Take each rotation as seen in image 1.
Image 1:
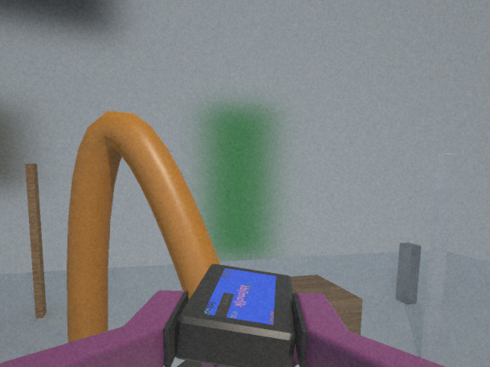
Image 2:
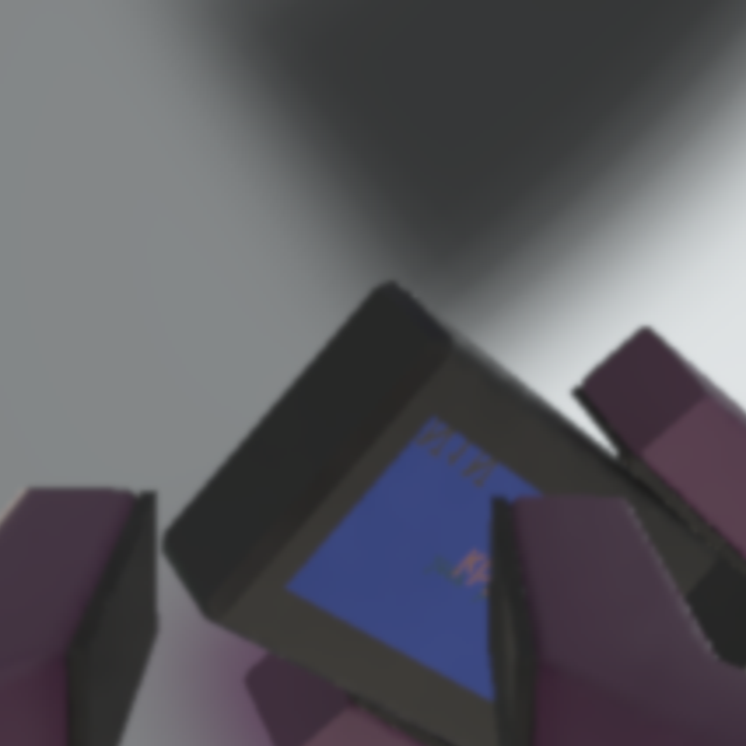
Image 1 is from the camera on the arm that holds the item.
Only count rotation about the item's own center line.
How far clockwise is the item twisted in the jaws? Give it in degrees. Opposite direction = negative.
7

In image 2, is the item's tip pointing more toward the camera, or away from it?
toward
